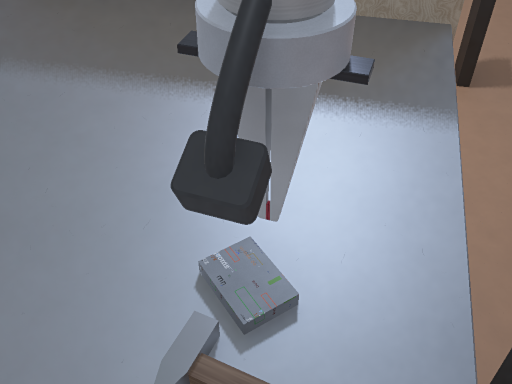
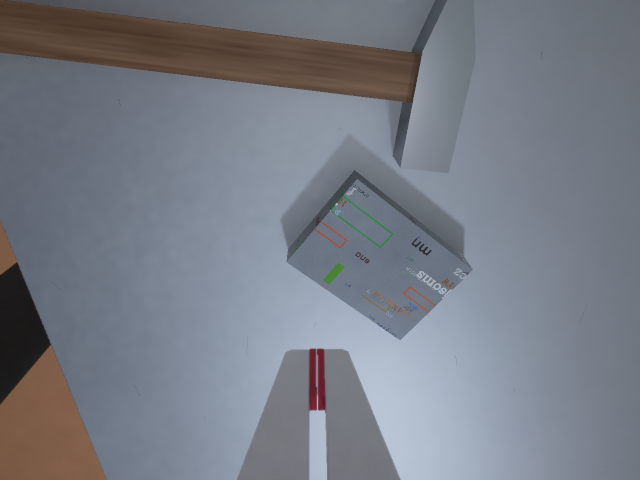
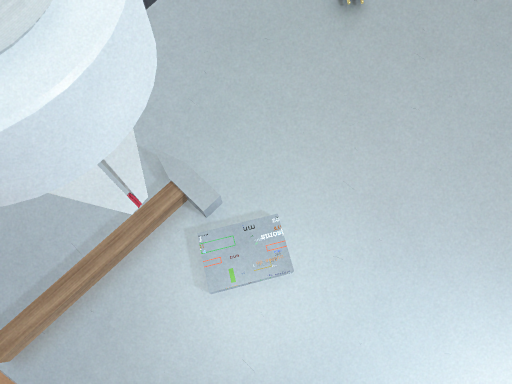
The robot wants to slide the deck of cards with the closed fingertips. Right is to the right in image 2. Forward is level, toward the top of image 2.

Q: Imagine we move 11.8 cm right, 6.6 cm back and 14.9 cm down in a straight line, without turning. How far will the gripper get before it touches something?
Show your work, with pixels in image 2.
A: Path of the gripper's tip: (316, 355) to (515, 285)
Height above the table: 16.4 cm to 1.5 cm
Nothing is in the way.
Answer: All the way
